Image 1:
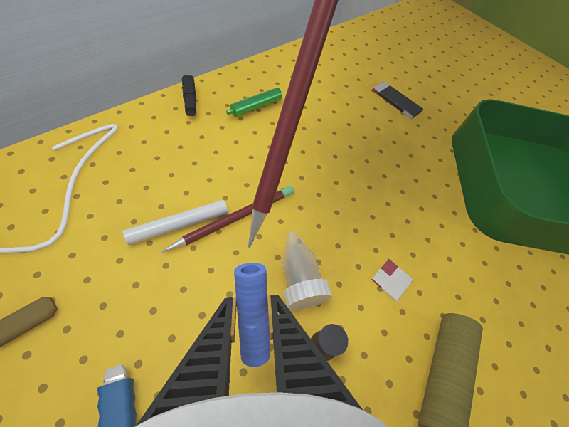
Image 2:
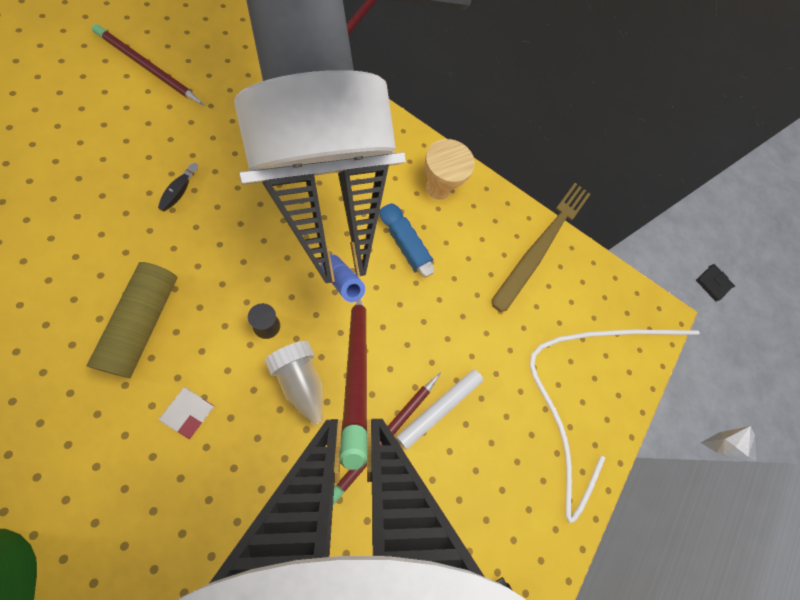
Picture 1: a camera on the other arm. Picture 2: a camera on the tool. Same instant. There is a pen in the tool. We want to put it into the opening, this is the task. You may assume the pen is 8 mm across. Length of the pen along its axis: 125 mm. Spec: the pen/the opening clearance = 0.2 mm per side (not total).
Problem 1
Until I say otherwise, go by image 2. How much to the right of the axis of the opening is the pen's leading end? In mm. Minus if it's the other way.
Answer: 0.0
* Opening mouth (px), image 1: (250, 269)
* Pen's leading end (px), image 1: (248, 247)
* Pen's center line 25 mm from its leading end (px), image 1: (265, 195)
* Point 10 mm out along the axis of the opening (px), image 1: (248, 249)
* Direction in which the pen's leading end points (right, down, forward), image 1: [-0.31, 0.91, 0.28]
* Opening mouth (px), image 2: (353, 290)
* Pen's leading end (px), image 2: (359, 297)
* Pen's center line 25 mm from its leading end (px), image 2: (358, 316)
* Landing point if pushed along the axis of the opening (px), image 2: (353, 290)
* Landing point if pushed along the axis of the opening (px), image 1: (250, 269)
